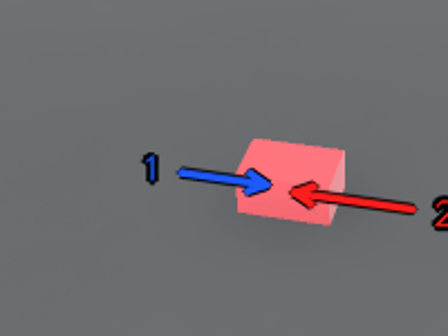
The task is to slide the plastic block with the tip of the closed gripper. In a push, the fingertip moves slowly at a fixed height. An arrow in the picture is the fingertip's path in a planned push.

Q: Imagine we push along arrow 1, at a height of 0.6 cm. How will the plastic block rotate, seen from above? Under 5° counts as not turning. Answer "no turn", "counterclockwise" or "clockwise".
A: no turn
